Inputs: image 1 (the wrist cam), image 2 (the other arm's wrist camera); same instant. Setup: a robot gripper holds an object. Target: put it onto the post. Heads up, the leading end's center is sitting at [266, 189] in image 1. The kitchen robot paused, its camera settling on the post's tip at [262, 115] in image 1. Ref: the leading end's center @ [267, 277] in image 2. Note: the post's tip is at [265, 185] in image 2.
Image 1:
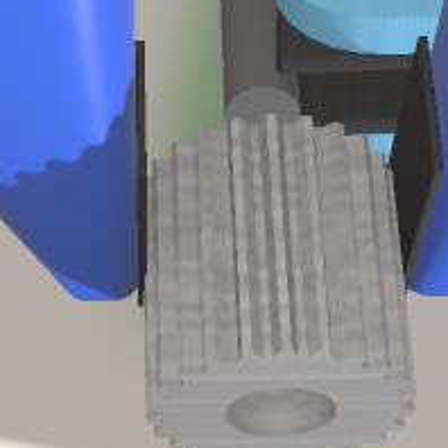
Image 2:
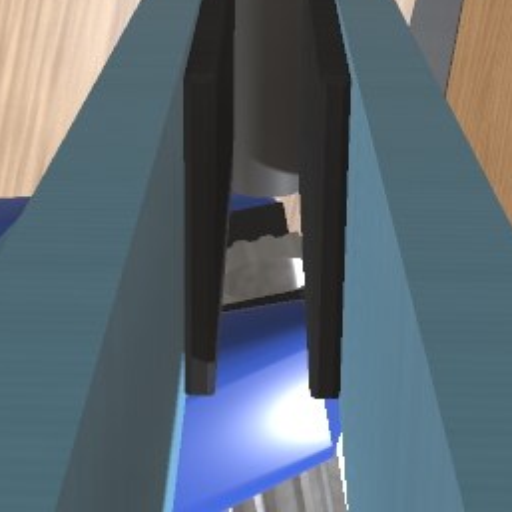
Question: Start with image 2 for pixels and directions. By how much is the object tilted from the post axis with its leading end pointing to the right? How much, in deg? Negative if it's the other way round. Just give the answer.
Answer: -10
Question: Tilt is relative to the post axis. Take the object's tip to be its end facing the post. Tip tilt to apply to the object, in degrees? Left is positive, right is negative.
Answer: -10°
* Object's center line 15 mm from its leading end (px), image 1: [276, 340]
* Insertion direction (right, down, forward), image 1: [0.00, -0.80, 0.60]
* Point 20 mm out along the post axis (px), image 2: [263, 381]
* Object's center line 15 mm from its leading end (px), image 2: [292, 418]
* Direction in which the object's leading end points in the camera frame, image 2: [-0.17, -0.96, -0.21]
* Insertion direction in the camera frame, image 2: [0.00, -0.98, -0.21]
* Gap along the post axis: 9.2 mm
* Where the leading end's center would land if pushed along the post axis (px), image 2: [267, 185]
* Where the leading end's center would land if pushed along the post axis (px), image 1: [262, 117]
